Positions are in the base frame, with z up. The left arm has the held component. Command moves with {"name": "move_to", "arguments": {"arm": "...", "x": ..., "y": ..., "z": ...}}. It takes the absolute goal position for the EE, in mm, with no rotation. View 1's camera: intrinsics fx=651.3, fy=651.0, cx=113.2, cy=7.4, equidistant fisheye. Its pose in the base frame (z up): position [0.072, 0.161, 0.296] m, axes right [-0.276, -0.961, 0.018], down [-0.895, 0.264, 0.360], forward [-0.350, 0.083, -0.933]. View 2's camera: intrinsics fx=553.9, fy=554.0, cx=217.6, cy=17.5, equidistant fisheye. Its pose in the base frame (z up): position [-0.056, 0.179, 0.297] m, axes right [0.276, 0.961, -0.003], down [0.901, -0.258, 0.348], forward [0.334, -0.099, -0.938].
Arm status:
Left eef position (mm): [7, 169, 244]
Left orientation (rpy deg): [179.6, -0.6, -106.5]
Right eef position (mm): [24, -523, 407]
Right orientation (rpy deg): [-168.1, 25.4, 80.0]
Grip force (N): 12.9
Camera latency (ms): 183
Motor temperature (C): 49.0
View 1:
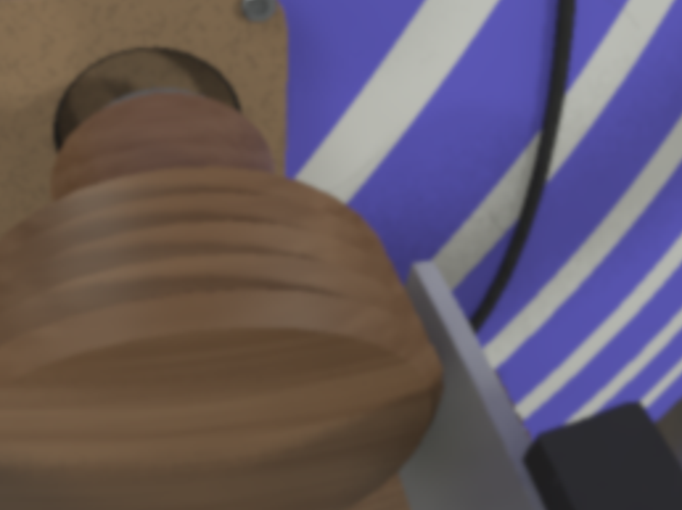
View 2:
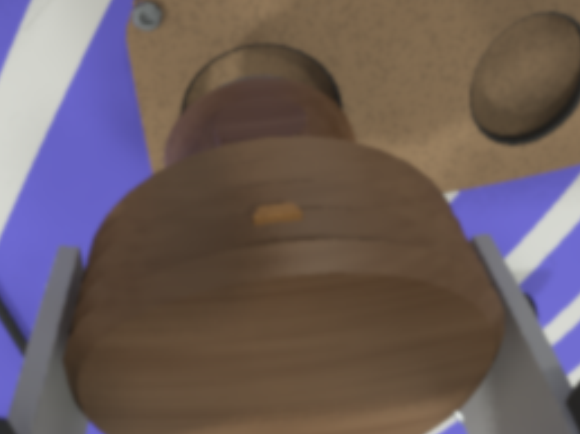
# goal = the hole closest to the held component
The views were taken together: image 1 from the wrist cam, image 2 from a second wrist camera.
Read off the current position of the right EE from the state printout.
[24, -523, 407]
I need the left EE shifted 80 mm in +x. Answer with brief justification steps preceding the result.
Now at [7, 169, 244]
Move by [80, 0, 0]
x: 7 + 80 = 87
y: 169 + 0 = 169
z: 244 + 0 = 244
=> {"name": "move_to", "arguments": {"arm": "left", "x": 87, "y": 169, "z": 244}}
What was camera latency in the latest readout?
183 ms
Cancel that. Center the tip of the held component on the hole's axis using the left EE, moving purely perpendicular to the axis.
{"name": "move_to", "arguments": {"arm": "left", "x": 8, "y": 170, "z": 244}}
